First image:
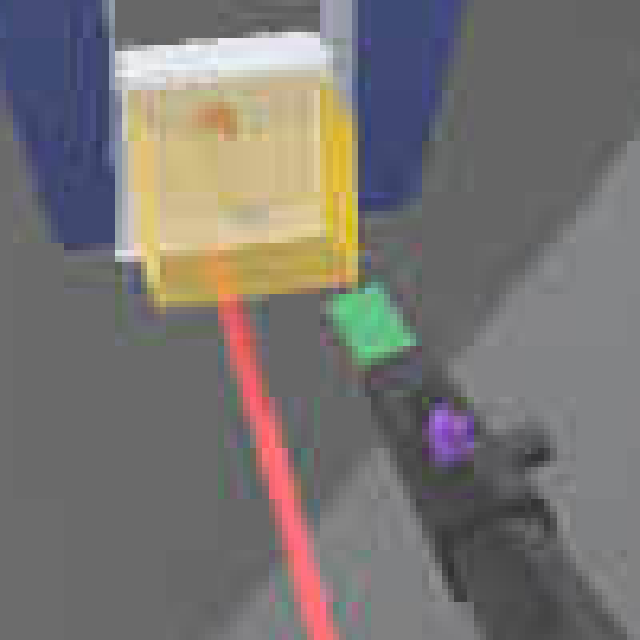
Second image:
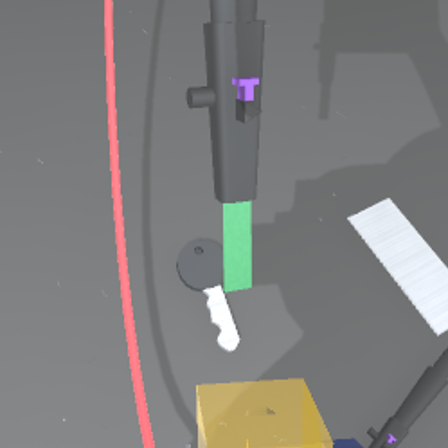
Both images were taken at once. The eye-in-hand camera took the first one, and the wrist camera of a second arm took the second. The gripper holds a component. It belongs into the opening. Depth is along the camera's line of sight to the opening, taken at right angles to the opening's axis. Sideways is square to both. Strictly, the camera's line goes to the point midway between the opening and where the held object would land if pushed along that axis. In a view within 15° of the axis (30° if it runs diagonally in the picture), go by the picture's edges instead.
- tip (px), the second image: [236, 287]
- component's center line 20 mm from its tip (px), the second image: [235, 159]
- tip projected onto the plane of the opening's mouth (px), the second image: [237, 415]
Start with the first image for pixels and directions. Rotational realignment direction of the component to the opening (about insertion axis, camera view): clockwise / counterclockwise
clockwise
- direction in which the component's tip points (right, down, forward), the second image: [0.04, 0.97, 0.23]
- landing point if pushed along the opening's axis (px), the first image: [296, 203]
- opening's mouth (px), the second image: [259, 411]
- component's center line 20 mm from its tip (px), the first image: [419, 412]
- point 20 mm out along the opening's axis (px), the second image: [259, 297]
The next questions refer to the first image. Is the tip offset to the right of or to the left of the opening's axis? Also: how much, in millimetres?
right, 3.6 mm
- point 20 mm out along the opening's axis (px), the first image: [304, 303]
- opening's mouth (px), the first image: [257, 214]
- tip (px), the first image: [353, 300]
